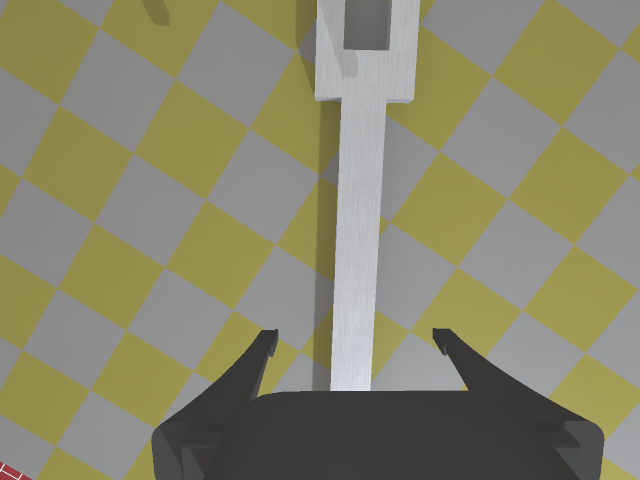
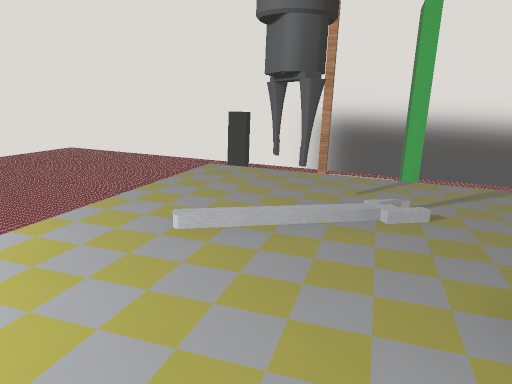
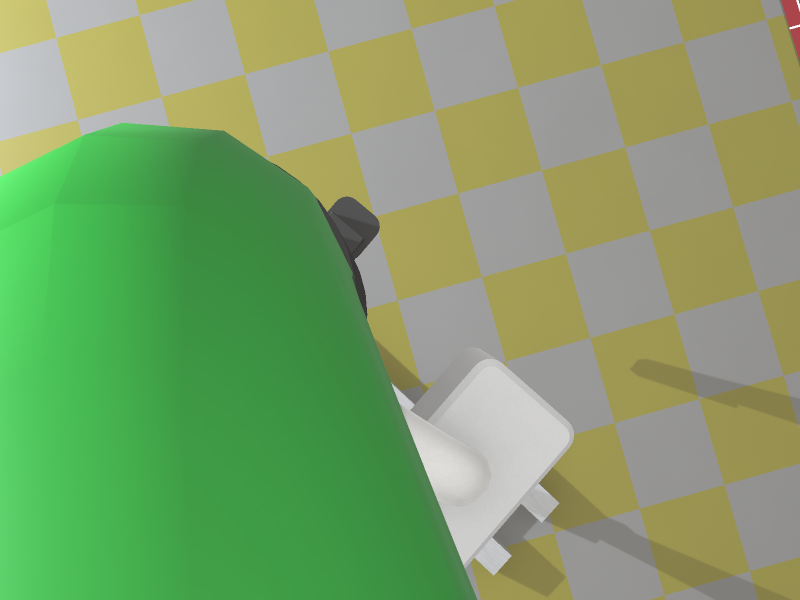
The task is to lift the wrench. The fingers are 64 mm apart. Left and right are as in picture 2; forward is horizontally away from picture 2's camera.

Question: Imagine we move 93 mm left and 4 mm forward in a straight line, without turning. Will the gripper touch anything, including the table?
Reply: No.
